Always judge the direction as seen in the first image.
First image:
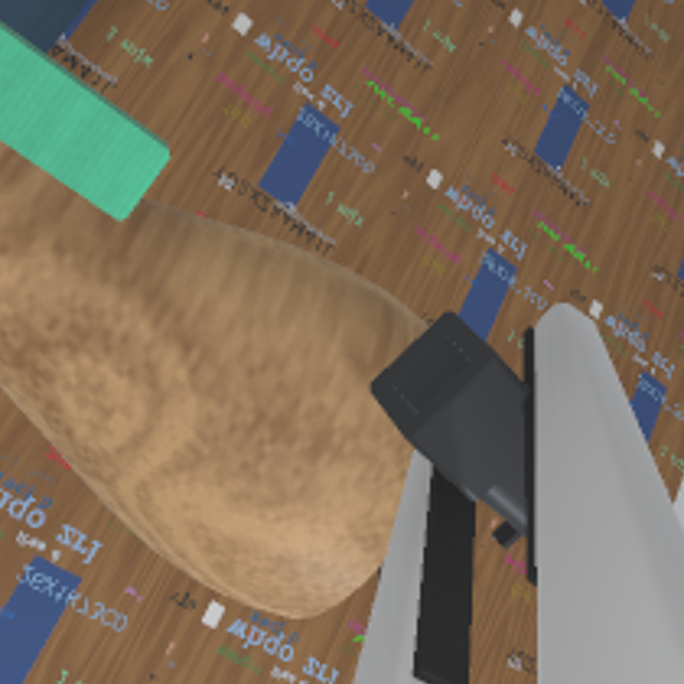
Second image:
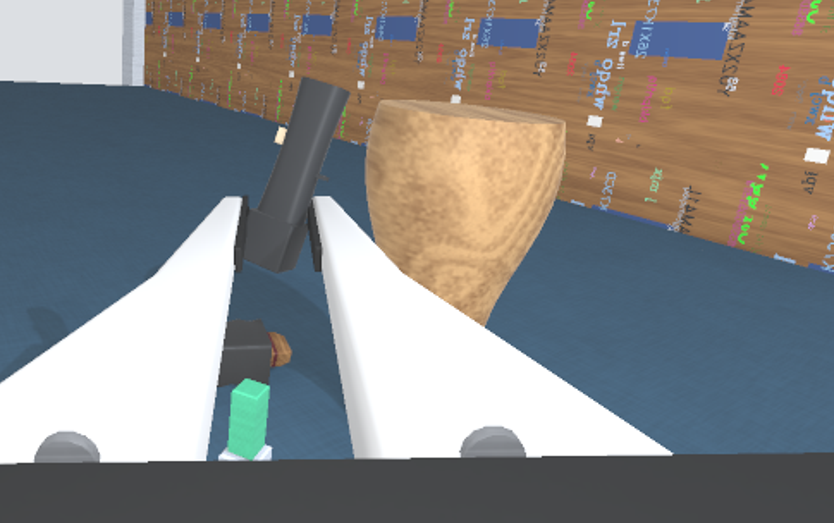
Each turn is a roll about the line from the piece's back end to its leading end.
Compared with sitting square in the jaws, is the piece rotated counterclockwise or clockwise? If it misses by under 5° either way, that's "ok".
Counterclockwise
